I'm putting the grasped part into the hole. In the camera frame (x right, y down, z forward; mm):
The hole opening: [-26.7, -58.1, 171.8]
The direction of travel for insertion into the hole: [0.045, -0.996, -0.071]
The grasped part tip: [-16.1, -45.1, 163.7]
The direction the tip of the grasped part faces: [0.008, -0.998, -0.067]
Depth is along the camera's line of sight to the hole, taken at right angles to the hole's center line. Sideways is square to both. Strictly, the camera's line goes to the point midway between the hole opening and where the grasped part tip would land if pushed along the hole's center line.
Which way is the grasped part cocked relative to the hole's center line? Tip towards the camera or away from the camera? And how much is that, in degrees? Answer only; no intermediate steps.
0.5° away
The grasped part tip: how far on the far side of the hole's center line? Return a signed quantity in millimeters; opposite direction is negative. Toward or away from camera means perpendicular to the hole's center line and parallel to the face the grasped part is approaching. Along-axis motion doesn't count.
-10
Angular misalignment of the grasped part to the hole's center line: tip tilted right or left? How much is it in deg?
2.1° left
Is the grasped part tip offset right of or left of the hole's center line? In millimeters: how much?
10 mm right
